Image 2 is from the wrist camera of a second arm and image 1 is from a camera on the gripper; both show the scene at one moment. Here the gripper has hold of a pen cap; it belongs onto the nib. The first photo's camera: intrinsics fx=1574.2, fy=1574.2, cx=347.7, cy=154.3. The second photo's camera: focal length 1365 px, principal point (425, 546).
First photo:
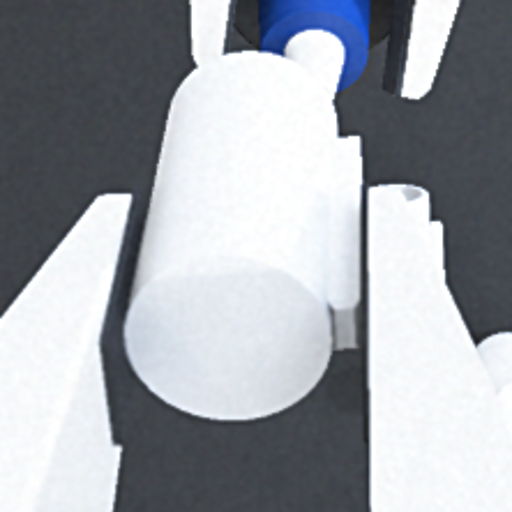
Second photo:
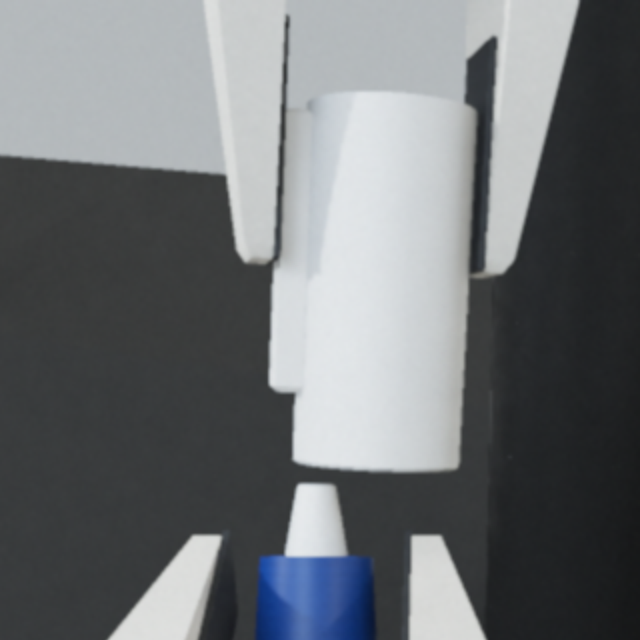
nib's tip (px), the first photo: (314, 97)
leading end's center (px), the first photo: (252, 125)
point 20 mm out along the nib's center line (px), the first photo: (314, 246)
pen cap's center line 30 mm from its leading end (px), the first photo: (230, 317)
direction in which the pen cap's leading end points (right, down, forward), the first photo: [0.00, -0.51, 0.86]
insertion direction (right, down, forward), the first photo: [-0.02, -0.66, 0.75]
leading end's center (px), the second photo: (375, 464)
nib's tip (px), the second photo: (316, 486)
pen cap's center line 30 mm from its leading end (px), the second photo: (390, 141)
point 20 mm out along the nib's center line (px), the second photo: (317, 274)
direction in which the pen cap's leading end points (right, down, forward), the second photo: [-0.05, 0.99, 0.13]
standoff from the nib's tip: 2.3 mm
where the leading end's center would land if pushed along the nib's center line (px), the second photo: (375, 488)
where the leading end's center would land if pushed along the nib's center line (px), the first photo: (253, 110)

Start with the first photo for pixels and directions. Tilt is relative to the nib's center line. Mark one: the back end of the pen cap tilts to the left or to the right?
left

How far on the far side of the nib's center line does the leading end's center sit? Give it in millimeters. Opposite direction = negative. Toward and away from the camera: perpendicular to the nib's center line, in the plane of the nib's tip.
1.7

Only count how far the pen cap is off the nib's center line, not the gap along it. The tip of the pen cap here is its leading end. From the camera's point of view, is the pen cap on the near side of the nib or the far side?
The far side.

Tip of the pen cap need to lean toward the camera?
Yes

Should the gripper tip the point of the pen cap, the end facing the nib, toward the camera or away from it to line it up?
Toward the camera

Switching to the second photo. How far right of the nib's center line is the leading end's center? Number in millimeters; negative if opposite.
5.6

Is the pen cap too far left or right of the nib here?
right
